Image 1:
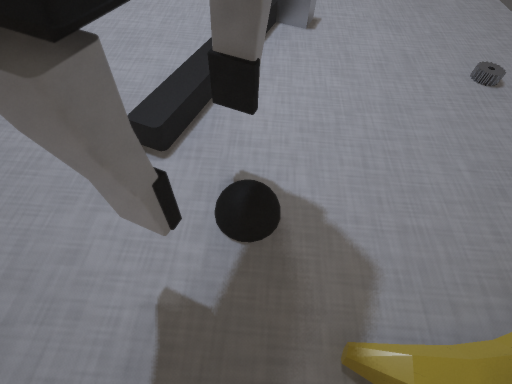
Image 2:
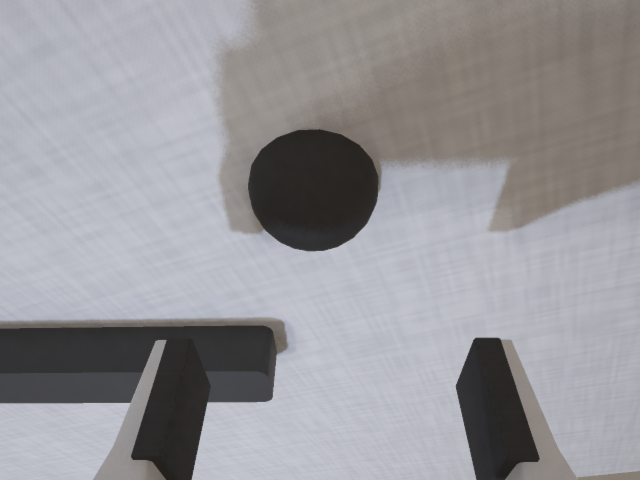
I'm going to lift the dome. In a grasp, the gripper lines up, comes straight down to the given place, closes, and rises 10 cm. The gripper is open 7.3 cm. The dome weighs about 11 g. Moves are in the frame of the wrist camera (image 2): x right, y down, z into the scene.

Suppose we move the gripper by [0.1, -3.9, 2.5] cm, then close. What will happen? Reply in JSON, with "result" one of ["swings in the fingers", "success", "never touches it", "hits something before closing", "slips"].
{"result": "success"}

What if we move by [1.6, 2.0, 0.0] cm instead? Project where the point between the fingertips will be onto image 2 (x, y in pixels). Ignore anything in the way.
[390, 436]

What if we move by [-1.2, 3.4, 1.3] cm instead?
[293, 462]

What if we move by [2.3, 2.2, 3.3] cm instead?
[395, 398]

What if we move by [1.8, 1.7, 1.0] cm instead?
[390, 410]

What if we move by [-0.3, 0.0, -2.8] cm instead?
[321, 398]

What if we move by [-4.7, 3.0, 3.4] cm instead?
[198, 420]

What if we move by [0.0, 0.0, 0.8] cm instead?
[331, 355]
